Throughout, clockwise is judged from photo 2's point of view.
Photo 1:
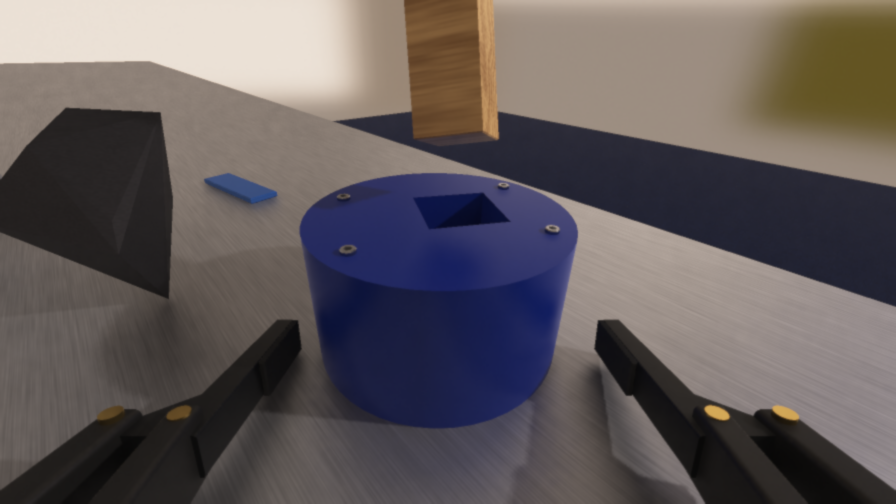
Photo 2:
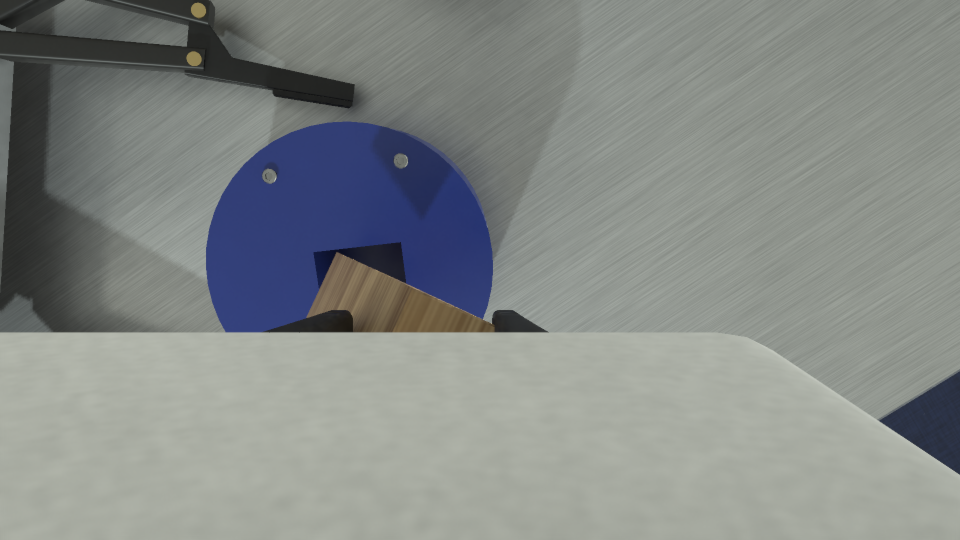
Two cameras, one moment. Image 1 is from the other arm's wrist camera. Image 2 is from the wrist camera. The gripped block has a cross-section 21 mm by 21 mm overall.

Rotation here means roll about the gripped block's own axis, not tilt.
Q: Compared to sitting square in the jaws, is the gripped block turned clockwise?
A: yes
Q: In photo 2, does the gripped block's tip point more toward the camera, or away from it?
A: away
